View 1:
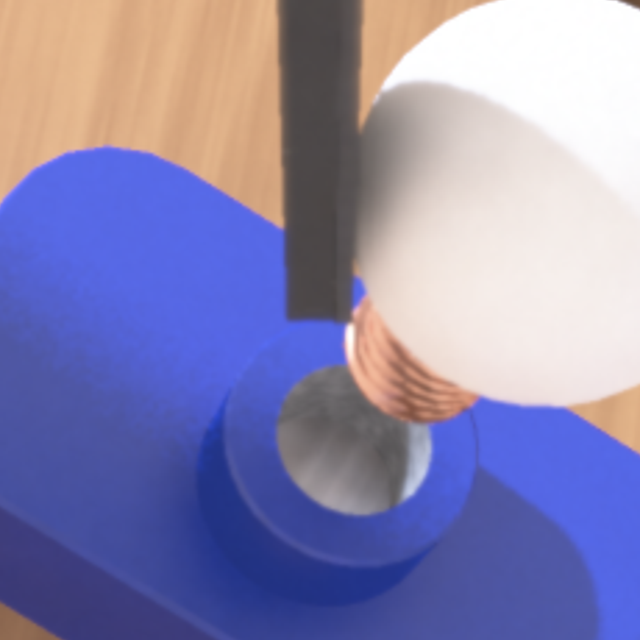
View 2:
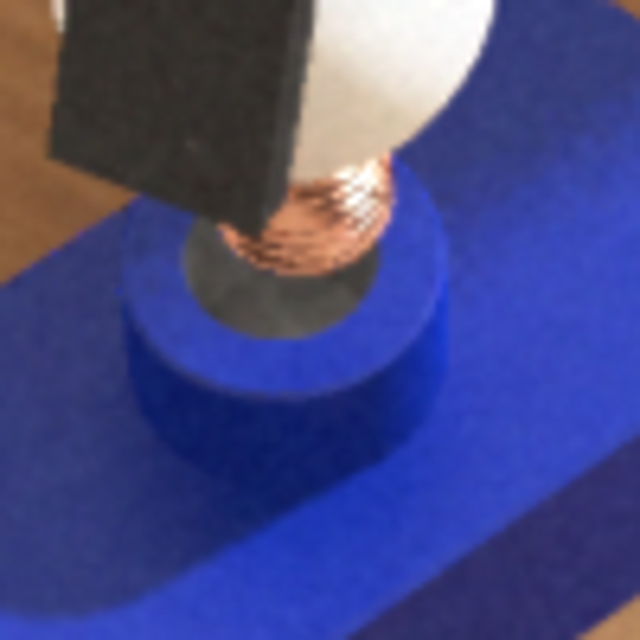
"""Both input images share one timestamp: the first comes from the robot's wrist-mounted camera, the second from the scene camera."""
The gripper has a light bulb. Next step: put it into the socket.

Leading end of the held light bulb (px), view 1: (415, 355)
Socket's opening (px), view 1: (354, 438)
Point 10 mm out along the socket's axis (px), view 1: (387, 393)
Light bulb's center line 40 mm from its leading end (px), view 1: (625, 116)
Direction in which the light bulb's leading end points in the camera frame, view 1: [-0.28, 0.24, 0.93]
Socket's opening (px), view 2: (281, 255)
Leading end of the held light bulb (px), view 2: (303, 200)
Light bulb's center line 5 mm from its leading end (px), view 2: (298, 159)
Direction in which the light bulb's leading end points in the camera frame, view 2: [0.01, 0.62, 0.78]
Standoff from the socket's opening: 11 mm
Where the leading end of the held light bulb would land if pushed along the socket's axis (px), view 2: (309, 293)
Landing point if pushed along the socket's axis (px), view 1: (377, 407)
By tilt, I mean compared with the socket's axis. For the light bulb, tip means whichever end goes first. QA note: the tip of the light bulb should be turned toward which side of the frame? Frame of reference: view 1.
Right
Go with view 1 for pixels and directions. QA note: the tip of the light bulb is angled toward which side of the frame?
Left
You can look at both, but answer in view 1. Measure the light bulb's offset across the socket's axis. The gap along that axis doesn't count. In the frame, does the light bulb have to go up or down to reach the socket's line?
It has to go down in the frame.
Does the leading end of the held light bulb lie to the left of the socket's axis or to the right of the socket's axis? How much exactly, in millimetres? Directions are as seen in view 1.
Right, 2 mm
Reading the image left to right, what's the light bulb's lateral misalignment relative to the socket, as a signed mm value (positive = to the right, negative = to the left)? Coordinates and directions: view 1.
+2 mm
